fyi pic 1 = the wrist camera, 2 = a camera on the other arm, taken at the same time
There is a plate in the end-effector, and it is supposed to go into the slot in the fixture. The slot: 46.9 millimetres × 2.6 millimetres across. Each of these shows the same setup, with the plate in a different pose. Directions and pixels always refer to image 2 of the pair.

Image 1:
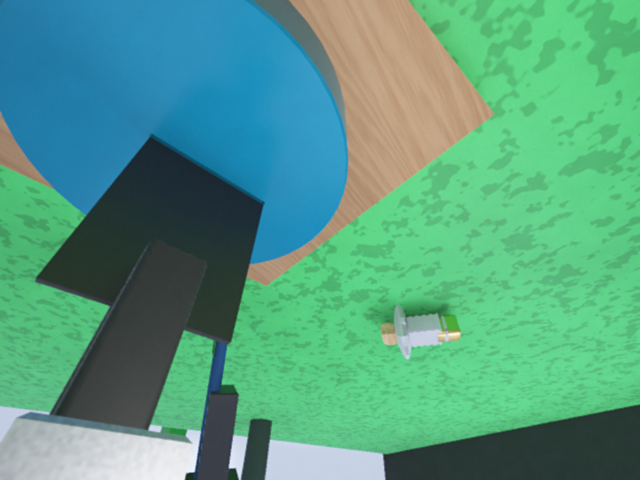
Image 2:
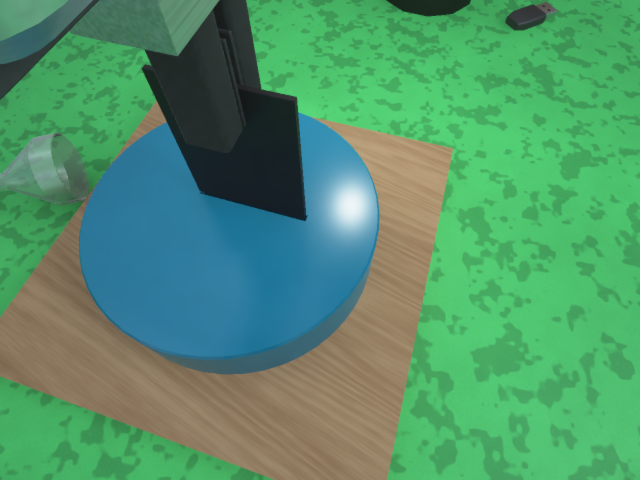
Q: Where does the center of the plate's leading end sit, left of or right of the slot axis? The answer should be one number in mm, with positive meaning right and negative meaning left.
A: 0

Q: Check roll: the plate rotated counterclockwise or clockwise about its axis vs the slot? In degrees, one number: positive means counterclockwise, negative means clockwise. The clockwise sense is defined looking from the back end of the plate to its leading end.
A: 0

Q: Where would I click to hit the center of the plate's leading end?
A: (251,202)

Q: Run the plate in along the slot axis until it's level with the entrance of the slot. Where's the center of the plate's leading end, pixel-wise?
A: (252,204)

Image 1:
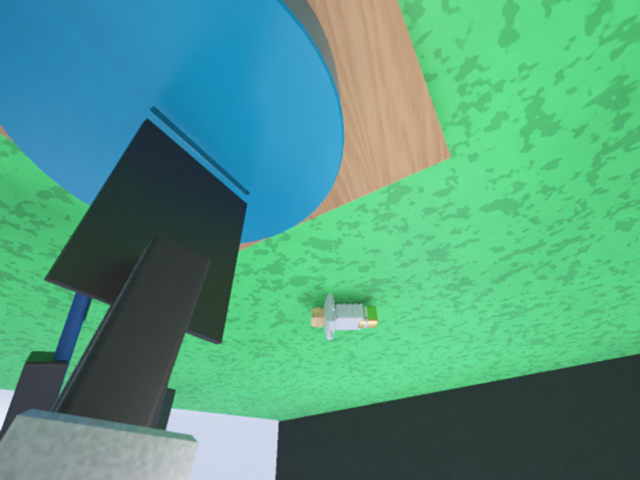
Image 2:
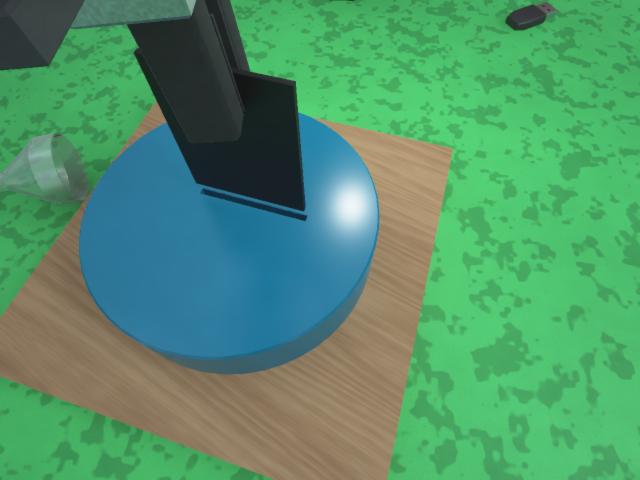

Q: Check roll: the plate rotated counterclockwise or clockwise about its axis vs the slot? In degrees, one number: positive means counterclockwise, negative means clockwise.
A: 0

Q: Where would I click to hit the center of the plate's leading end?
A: (249,195)

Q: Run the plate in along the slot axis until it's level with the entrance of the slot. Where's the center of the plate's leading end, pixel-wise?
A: (252,204)

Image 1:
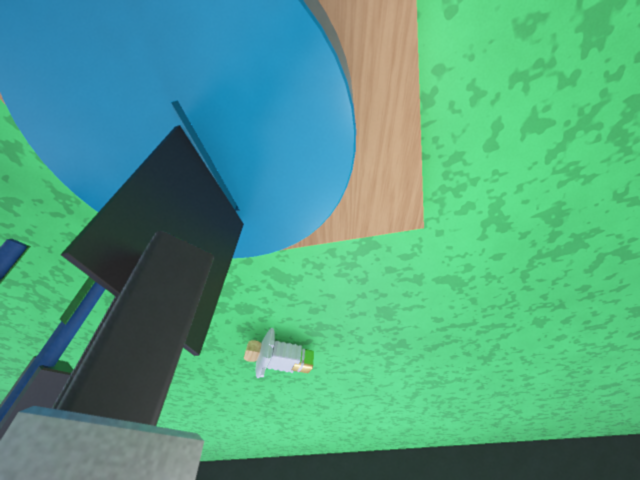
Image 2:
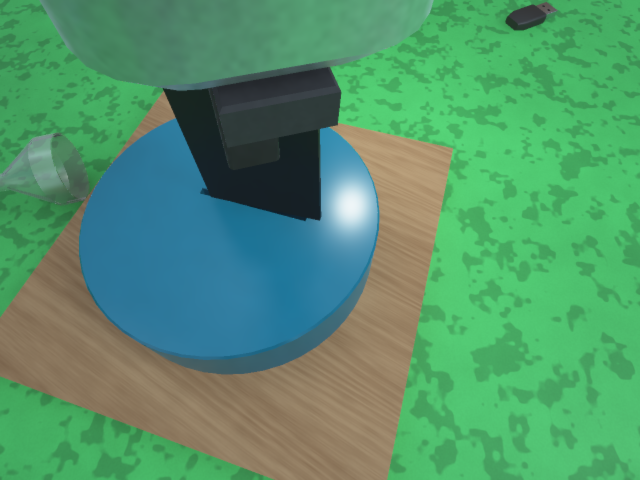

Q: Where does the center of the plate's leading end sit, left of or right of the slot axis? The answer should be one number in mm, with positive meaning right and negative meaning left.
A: +5

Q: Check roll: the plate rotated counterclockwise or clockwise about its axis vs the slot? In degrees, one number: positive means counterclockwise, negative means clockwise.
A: +3

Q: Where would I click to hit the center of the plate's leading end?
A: (265,207)

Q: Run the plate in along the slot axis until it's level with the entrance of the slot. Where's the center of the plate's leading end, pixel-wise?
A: (265,209)

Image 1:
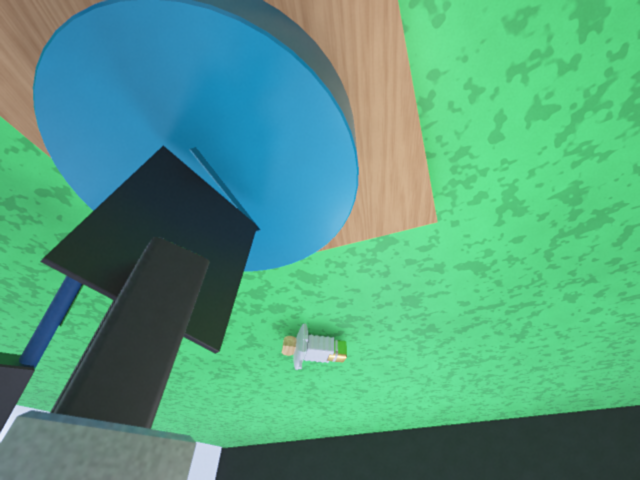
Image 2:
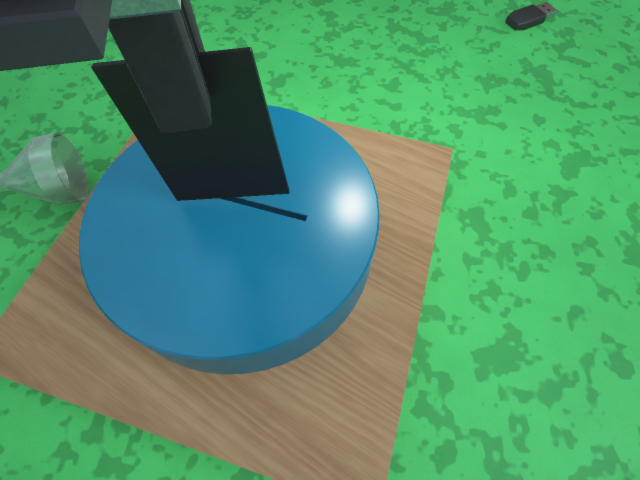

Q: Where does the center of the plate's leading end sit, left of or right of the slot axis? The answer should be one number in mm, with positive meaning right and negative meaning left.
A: -6

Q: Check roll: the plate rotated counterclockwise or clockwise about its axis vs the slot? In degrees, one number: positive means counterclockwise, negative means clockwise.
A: +17

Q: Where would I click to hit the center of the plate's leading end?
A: (232,195)

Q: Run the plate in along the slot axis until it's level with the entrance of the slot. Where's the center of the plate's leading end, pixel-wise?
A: (235,202)
